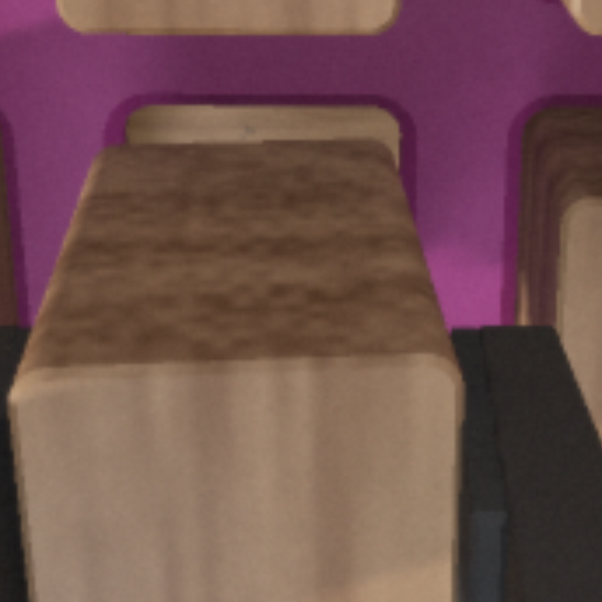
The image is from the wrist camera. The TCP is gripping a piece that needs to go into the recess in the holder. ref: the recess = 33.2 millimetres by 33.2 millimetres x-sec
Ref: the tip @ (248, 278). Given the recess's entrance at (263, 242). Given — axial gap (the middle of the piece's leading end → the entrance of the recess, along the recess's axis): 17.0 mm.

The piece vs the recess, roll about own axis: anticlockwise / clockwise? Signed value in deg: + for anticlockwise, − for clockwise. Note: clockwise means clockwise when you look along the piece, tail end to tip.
0
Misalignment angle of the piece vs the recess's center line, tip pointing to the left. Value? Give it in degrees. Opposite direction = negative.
5
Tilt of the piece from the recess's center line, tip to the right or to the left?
left
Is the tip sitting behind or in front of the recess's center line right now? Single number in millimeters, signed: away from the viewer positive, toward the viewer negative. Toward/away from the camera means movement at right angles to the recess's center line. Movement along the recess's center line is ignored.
-2.1
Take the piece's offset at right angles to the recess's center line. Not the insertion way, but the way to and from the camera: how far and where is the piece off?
2.1 mm too close to the camera
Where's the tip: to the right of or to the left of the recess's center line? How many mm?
left, 0.7 mm
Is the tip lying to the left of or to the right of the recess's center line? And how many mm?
left, 0.7 mm
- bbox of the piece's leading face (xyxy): [96, 141, 388, 408]
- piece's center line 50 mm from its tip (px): (245, 542)
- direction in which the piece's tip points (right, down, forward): [-0.09, -0.35, 0.93]
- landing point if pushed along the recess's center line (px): (261, 225)
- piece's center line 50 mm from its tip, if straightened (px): (188, 533)
